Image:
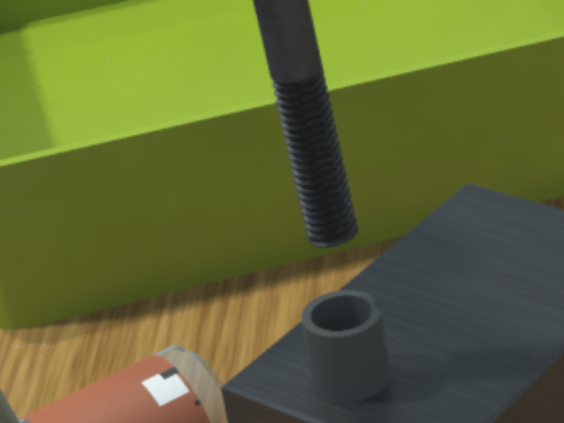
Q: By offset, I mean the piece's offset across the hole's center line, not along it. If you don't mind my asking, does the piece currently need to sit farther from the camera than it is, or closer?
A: closer
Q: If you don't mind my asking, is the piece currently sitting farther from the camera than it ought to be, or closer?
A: farther
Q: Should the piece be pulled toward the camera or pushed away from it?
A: pulled
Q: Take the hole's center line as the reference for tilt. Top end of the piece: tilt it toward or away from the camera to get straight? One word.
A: toward
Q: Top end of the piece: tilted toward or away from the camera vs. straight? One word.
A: away
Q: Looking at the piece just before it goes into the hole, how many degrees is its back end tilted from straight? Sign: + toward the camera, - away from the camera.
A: -6°
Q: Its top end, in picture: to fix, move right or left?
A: right
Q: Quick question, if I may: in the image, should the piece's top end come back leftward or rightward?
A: It should come back 4° rightward.
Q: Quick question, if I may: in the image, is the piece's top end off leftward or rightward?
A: It is off 4° leftward.
